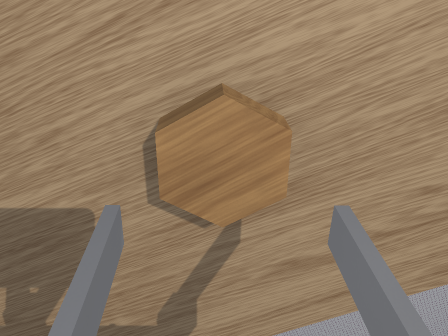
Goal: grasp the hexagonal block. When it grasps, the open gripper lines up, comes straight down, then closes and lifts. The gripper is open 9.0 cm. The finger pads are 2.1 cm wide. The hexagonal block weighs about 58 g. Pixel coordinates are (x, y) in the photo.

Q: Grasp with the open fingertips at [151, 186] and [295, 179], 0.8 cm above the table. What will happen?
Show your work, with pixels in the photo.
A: Way in: clear.
The fingers overlap it by 1.3 cm from their tips.
Width at the pads: 7.4 cm
Once gripped, the pads press on it head-on.
Weight: about 58 g
Center of mass: [222, 157], 2.0 cm horizontally from the middle of where it's gripped
The pads can hold that.
Answer: It's held firmly, and lifts cleanly.
